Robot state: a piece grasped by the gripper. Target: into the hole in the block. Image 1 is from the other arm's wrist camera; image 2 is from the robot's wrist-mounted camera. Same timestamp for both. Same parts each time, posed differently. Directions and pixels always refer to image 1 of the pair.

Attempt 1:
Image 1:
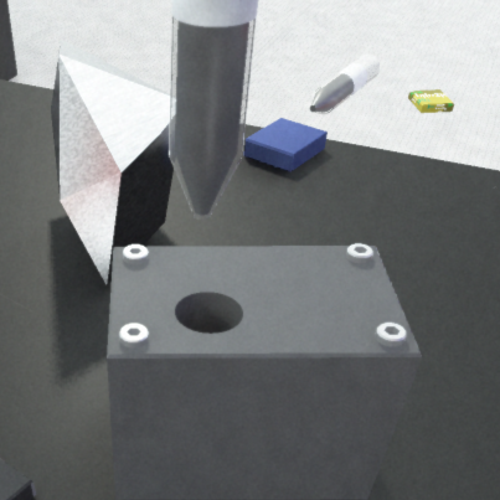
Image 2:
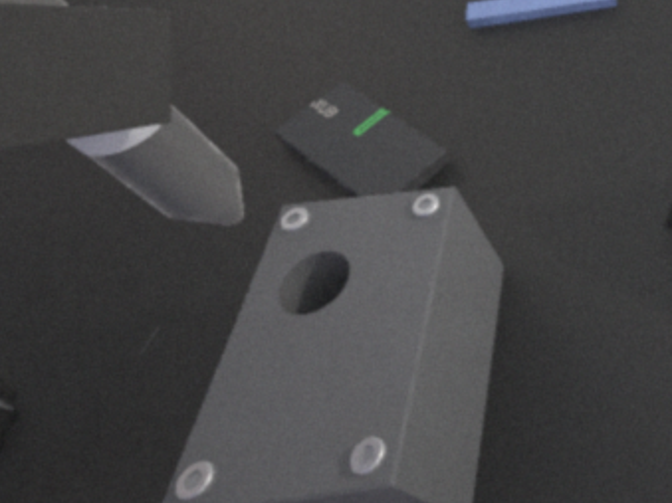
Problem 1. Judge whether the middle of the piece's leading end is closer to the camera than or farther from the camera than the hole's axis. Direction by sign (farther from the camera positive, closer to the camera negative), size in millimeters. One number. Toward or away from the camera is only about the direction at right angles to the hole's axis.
-5.2

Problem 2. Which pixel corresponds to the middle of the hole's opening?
(208, 312)

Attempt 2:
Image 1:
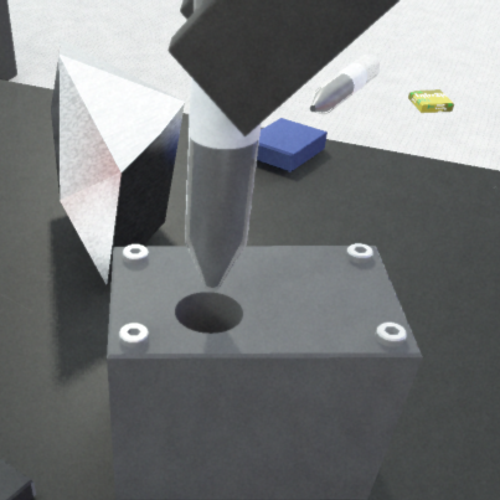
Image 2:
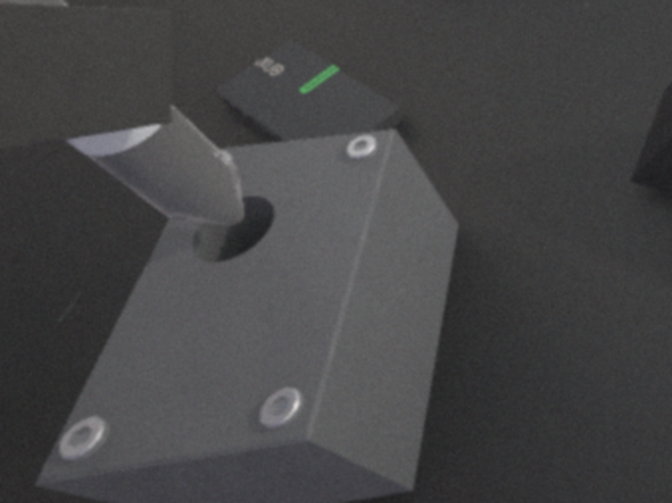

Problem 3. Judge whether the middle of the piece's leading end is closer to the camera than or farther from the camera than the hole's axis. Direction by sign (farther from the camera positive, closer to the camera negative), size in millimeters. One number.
2.7

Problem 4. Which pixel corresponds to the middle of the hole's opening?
(208, 312)

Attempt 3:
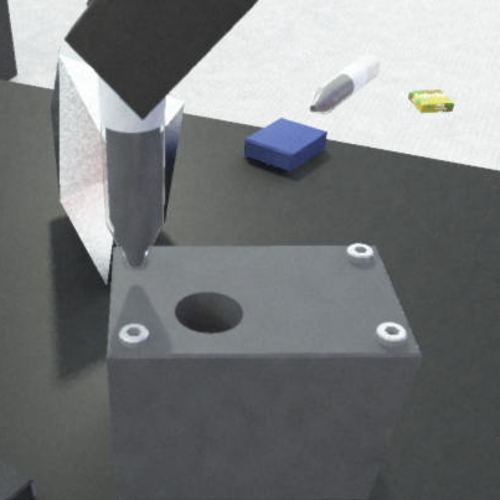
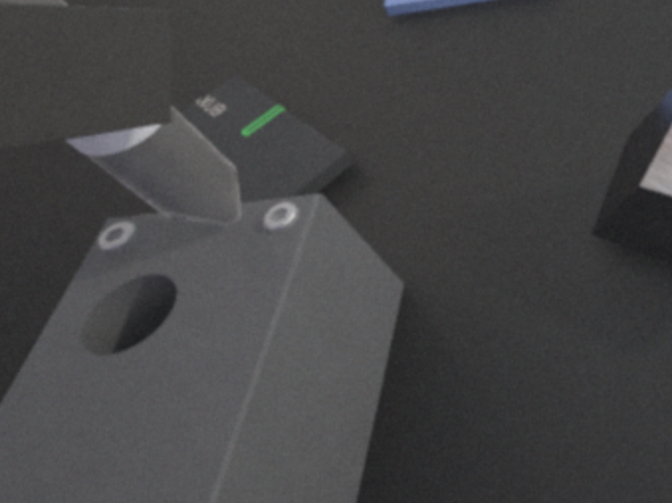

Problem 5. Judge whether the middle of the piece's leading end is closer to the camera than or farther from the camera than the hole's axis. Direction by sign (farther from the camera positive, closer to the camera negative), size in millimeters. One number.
12.6

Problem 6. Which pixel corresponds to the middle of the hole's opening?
(208, 312)

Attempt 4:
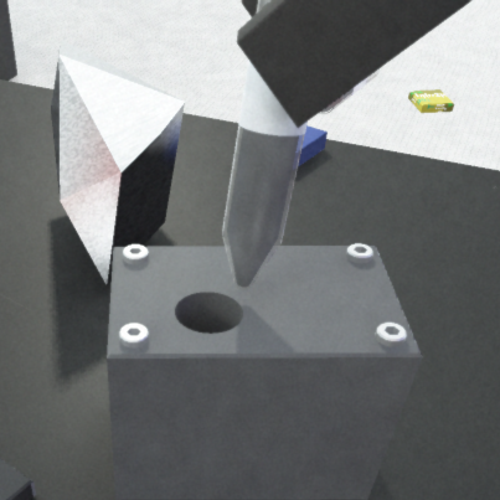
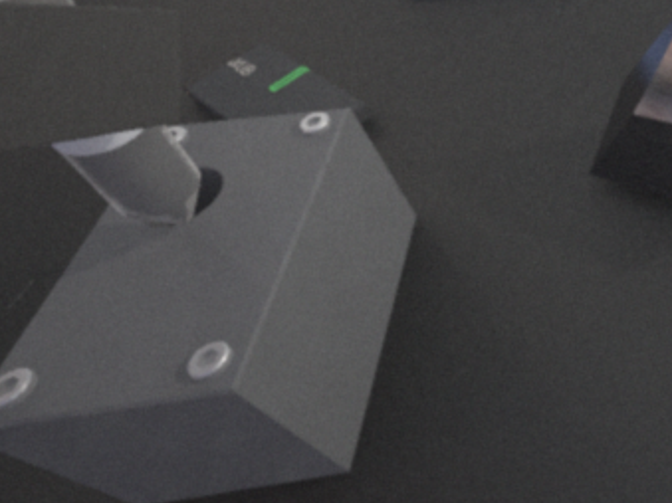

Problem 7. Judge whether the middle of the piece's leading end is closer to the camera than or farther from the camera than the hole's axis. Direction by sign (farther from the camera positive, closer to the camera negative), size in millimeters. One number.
5.9

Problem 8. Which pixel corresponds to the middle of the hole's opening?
(208, 312)

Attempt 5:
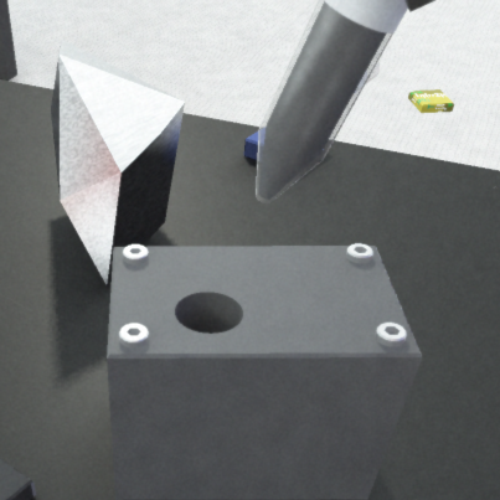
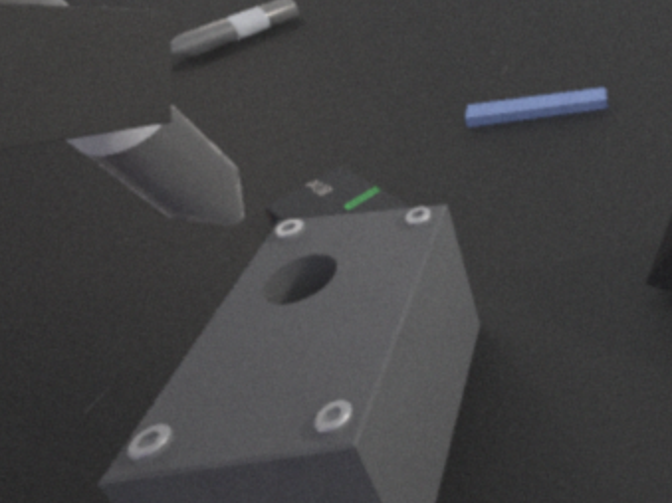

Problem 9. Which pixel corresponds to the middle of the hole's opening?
(208, 312)
